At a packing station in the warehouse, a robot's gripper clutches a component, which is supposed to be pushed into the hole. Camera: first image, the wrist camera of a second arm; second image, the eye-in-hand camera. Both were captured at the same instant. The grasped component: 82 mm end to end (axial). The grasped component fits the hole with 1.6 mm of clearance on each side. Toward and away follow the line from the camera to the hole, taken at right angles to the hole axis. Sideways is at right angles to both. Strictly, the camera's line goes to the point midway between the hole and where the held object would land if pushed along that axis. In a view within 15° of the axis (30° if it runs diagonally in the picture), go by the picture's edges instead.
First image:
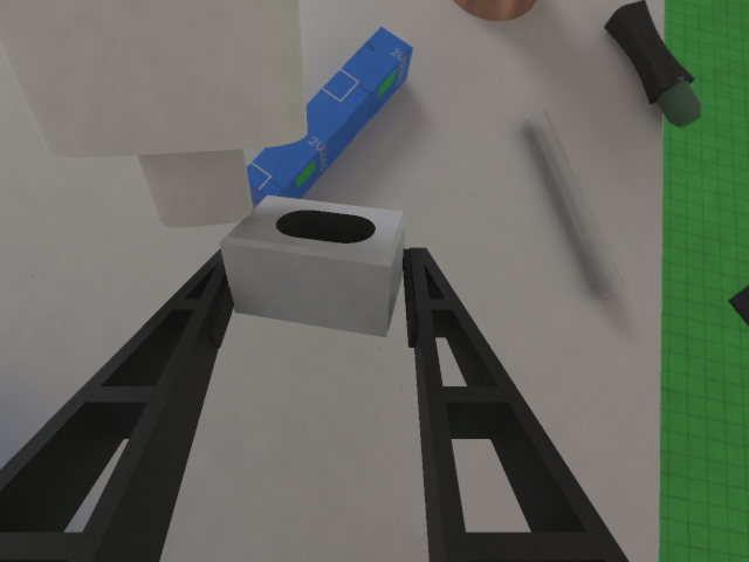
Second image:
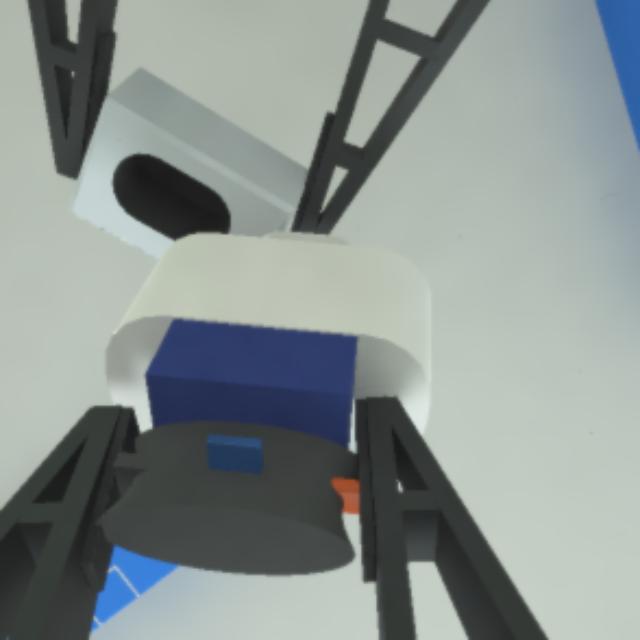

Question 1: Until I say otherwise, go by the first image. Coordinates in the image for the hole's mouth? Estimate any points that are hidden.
(325, 225)
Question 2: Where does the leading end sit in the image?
(207, 215)
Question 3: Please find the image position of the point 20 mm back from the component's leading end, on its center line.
(188, 134)
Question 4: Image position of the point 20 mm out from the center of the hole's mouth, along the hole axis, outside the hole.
(322, 146)
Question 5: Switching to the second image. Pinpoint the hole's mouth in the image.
(172, 204)
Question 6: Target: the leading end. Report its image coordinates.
(306, 258)
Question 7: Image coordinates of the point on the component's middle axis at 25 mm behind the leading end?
(289, 318)
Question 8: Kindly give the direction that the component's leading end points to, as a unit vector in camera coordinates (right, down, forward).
[0.09, -0.65, 0.76]
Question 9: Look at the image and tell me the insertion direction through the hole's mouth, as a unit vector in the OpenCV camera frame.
[0.10, -0.65, 0.76]
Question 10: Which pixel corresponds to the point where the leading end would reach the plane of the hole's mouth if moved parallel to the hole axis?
(307, 254)
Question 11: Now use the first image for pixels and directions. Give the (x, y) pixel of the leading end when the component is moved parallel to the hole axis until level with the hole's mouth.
(208, 221)
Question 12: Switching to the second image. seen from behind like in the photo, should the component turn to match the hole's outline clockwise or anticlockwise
clockwise
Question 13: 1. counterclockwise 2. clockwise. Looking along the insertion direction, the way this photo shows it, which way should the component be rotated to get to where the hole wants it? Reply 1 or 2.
2
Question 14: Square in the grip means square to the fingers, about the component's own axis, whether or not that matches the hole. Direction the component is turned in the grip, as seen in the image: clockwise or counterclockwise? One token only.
clockwise
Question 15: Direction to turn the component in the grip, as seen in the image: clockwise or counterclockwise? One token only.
counterclockwise
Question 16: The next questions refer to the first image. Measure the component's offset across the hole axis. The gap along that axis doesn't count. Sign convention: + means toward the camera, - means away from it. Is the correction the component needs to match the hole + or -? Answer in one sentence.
The correction is +.
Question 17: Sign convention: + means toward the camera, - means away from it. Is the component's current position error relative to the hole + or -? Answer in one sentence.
The error is -.
